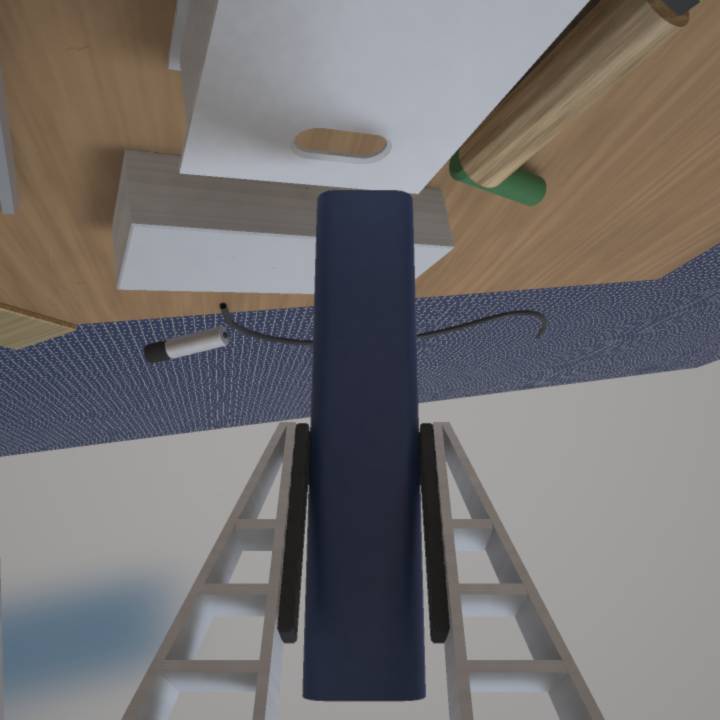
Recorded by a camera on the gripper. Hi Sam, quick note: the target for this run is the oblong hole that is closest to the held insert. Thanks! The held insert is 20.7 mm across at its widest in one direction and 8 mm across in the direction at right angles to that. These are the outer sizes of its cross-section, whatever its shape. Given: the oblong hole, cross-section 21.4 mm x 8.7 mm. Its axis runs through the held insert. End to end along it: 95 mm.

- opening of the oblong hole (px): (342, 147)
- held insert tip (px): (365, 201)
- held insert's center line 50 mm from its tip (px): (364, 428)
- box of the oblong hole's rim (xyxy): [295, 131, 387, 161]
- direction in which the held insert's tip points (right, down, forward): [0.00, -0.95, 0.30]
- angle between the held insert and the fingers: 22 degrees
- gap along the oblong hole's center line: 13.1 mm
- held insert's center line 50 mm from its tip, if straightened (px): (407, 428)
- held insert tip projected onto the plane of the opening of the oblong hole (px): (355, 147)

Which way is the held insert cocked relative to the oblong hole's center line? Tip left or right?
right

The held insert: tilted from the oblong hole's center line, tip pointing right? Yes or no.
yes

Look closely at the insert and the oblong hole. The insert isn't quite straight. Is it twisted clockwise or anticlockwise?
anticlockwise

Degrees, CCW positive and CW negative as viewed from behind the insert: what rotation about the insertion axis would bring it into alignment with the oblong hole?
-24°

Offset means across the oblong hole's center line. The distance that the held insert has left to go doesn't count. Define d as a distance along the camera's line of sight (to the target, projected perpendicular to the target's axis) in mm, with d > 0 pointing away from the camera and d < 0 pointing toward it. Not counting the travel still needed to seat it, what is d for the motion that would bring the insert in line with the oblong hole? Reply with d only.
-1.2

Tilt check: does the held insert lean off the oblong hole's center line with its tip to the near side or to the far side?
far side

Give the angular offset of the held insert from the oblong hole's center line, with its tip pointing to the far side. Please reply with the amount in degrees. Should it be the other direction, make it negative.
+5
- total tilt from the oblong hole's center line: 10 degrees
